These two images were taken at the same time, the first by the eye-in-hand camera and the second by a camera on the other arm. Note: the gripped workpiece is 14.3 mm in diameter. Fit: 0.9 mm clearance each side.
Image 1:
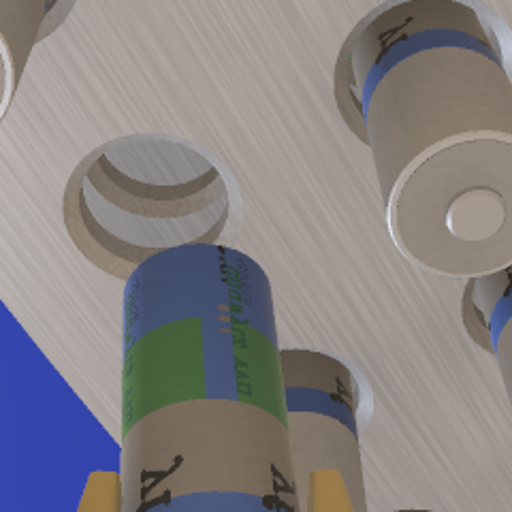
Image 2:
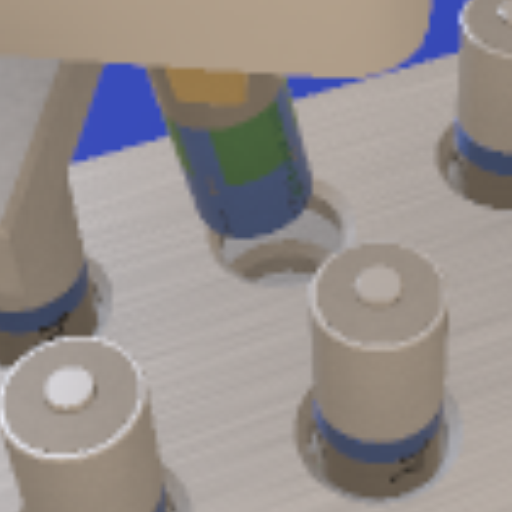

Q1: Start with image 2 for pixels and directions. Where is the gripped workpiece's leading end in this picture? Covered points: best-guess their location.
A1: (254, 192)
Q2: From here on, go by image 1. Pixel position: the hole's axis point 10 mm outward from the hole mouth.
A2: (146, 265)
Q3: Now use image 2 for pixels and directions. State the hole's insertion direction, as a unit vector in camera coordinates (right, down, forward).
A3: [-0.01, 0.72, 0.69]
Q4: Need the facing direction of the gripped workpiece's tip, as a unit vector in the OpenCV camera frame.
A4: [0.13, 0.68, 0.72]
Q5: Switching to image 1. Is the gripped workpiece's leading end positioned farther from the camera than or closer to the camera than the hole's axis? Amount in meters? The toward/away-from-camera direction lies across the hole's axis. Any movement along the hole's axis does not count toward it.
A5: 0.0016 m farther
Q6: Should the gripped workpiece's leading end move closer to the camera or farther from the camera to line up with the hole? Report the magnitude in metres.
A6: 0.0016 m closer
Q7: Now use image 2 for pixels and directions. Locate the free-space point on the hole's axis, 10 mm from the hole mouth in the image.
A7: (278, 175)
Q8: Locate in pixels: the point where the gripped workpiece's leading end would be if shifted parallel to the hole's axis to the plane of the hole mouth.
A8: (259, 257)
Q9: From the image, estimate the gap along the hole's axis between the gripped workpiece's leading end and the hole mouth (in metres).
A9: 0.0121
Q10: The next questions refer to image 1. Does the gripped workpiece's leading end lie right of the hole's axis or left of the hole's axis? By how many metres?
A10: 0.0051 m right
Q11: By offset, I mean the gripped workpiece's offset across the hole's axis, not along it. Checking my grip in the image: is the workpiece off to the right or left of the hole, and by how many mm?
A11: Right, 5.1 mm
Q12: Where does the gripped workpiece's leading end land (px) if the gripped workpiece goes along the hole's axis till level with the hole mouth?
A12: (200, 228)
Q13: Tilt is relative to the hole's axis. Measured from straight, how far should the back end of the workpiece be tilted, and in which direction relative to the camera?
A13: 7°, toward the camera
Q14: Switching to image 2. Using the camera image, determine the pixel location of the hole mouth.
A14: (281, 228)
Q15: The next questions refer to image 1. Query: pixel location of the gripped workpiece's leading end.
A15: (197, 295)
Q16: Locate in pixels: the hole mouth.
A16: (152, 212)
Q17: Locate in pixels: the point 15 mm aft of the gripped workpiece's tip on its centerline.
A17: (203, 411)
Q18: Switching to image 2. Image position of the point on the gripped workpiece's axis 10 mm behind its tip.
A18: (237, 138)
